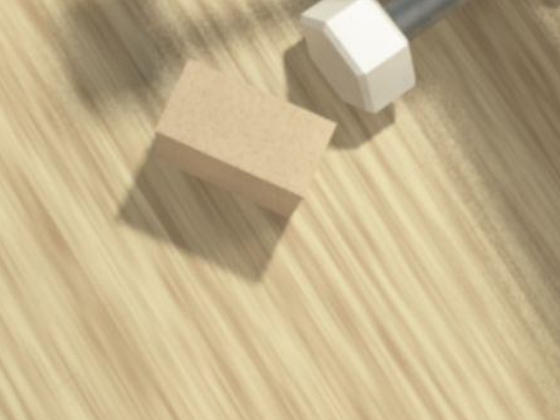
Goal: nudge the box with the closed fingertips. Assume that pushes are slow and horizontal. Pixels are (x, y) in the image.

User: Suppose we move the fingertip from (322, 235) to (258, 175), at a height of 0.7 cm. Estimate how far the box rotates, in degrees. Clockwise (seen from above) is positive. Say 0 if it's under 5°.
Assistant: 0
